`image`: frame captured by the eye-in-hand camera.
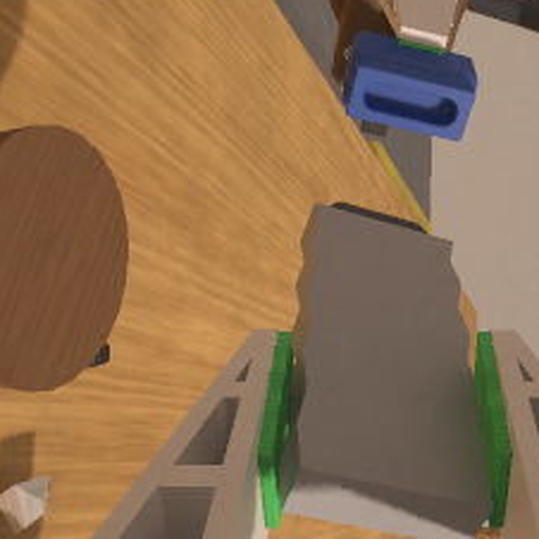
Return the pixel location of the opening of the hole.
(410, 105)
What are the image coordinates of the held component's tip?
(375, 221)
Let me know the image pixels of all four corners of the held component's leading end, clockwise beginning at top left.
(334, 199), (424, 224), (416, 241), (327, 217)
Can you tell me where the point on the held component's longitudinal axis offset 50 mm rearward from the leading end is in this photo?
(385, 433)
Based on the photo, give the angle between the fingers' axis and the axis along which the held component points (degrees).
2°
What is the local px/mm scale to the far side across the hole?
3.4
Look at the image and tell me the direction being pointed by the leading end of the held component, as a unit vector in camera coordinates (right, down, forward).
[-0.04, -0.50, 0.86]
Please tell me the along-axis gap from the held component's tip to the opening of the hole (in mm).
66 mm
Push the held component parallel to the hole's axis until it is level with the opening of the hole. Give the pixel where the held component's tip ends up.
(378, 82)
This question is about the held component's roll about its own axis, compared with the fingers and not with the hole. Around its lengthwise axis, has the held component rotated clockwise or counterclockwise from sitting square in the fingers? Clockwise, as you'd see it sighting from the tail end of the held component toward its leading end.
Clockwise
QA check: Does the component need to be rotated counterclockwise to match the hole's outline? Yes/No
Yes
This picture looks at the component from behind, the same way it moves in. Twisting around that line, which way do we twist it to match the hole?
Counterclockwise.
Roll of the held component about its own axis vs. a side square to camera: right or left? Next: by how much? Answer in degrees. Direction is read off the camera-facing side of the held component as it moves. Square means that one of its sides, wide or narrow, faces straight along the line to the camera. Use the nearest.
Right, 22°
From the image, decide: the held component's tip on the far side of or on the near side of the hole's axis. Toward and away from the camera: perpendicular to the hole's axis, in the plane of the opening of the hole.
Near side
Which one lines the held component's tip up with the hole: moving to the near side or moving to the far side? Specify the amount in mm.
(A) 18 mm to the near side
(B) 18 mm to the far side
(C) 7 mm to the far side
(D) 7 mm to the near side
C
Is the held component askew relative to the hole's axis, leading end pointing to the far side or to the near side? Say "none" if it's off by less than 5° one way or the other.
none
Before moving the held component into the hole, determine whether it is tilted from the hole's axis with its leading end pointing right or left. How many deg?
Left, 2°
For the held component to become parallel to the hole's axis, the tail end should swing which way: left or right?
Left
